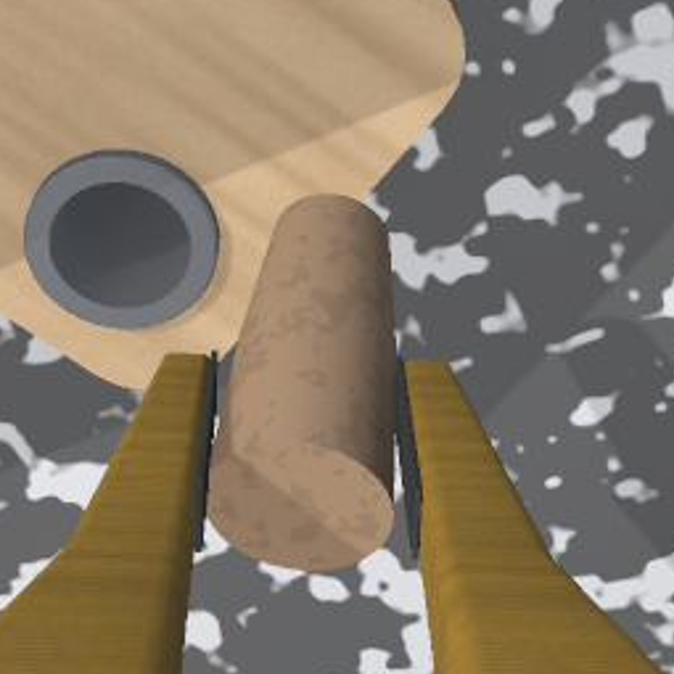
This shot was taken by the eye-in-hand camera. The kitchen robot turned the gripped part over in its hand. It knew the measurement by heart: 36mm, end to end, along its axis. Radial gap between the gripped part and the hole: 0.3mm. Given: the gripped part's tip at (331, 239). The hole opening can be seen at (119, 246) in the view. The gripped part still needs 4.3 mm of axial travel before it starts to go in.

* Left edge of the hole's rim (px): (49, 234)
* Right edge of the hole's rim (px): (190, 258)
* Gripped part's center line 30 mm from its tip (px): (304, 453)
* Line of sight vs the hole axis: 33 degrees
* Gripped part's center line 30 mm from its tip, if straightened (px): (326, 408)
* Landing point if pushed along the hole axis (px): (332, 219)
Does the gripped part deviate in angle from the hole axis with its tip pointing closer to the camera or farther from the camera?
Closer
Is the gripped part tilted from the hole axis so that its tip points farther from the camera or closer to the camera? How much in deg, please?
Closer, 11 degrees
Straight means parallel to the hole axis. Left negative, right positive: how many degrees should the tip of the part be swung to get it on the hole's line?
-2°
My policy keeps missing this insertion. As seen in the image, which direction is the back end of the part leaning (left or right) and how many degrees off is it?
Left, 2 degrees
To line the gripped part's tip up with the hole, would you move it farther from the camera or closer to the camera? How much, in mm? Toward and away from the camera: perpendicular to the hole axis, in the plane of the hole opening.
Farther, 8.3 mm
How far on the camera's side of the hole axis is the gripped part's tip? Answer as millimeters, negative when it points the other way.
8.3
